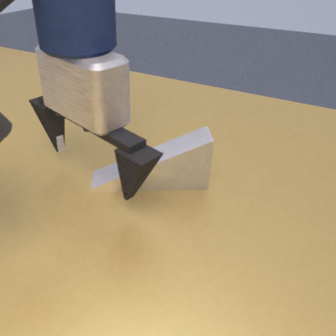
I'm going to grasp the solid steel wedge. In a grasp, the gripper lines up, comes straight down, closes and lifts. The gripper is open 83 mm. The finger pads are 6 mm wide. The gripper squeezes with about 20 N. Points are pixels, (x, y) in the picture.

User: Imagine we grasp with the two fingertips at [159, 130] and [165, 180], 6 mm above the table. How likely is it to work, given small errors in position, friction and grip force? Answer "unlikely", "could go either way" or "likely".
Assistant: unlikely
